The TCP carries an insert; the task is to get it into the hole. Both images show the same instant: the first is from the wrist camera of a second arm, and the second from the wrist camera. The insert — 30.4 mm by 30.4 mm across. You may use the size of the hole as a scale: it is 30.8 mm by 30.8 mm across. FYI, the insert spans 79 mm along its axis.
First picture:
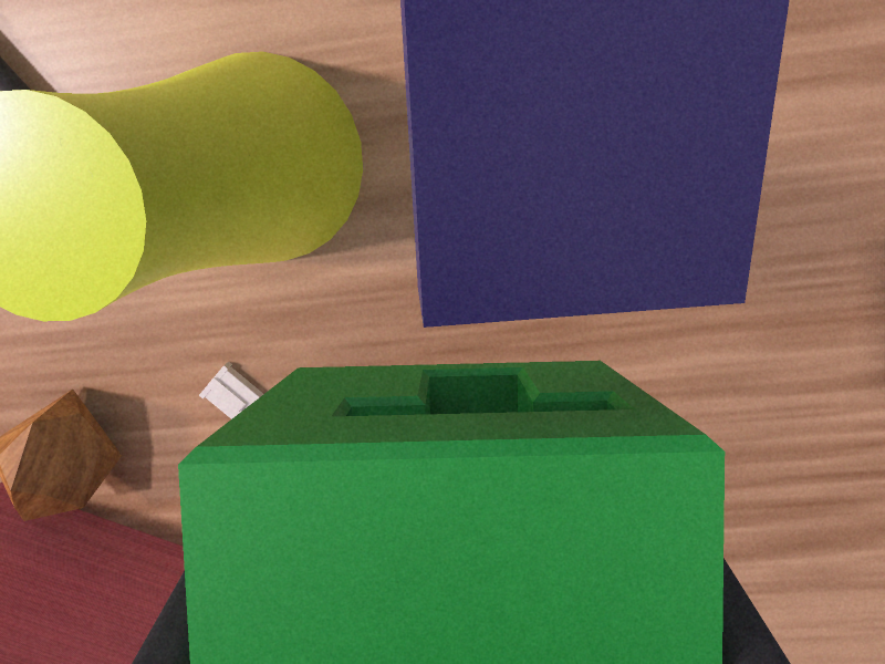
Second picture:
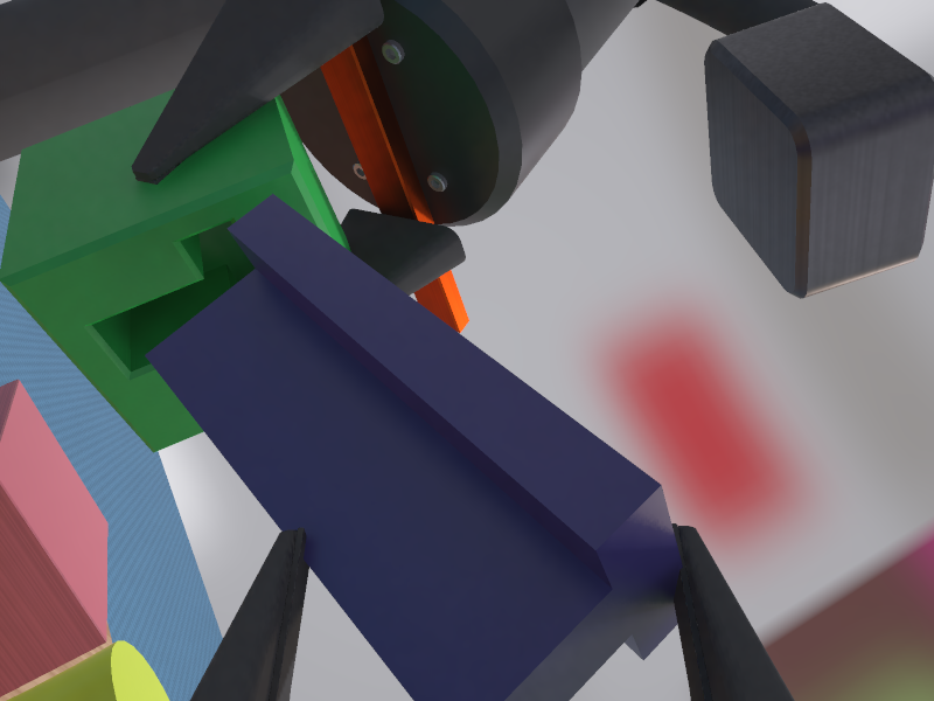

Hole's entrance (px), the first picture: (477, 387)
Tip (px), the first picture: (552, 255)
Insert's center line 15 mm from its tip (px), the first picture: (555, 118)
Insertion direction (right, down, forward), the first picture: [0.02, 0.99, 0.10]
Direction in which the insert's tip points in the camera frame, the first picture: [0.04, 0.89, 0.46]
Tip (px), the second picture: (243, 318)
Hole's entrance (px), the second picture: (190, 320)
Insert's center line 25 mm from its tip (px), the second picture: (320, 395)
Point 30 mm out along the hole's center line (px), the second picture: (201, 436)
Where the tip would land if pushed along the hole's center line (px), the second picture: (234, 261)
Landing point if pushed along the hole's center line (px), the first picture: (553, 404)
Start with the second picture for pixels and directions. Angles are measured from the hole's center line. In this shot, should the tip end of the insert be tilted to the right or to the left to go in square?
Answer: It should be tilted to the right.
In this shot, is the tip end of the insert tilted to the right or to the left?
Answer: It's tilted to the left.
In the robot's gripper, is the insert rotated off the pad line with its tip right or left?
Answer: Left
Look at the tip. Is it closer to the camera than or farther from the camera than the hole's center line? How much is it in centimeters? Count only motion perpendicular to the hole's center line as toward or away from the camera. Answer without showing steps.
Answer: 1.20 cm closer
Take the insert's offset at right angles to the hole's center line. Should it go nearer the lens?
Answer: No
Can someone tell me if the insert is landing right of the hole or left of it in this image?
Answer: It's landing right of it.
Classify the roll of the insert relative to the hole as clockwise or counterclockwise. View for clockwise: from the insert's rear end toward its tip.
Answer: Counterclockwise
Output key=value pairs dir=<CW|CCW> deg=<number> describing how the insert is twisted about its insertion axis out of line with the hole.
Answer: dir=CCW deg=4
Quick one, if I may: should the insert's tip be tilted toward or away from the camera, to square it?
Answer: Toward
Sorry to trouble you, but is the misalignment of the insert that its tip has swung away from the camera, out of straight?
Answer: Yes
